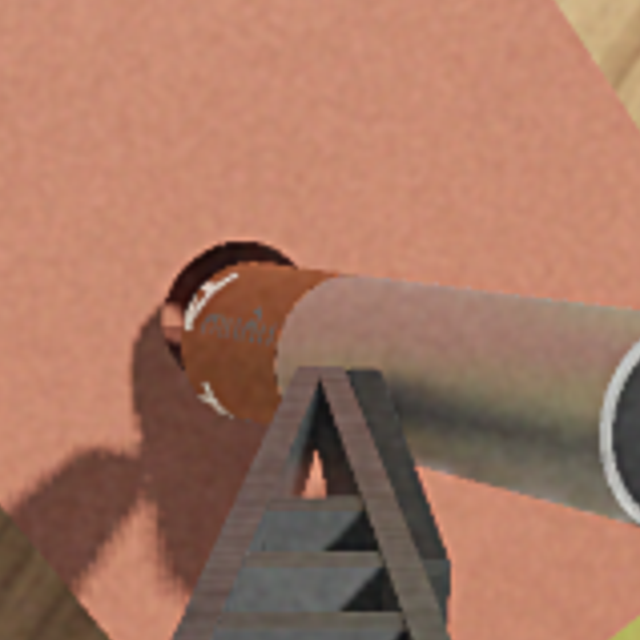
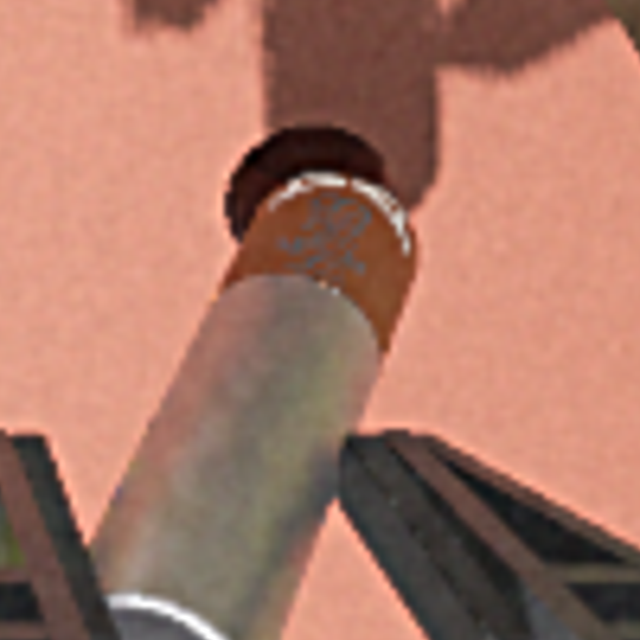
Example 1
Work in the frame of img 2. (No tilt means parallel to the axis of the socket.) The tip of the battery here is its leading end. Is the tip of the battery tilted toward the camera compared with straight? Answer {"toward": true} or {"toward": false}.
{"toward": true}

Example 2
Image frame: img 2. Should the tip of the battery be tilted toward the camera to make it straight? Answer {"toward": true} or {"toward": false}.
{"toward": false}

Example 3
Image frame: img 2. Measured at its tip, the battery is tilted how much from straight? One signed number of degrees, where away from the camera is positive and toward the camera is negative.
-4°

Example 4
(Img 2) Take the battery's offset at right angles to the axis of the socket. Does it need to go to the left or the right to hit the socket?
left

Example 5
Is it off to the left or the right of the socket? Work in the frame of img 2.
right

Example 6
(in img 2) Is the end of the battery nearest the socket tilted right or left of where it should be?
right

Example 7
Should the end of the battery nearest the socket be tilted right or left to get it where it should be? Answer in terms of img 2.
left
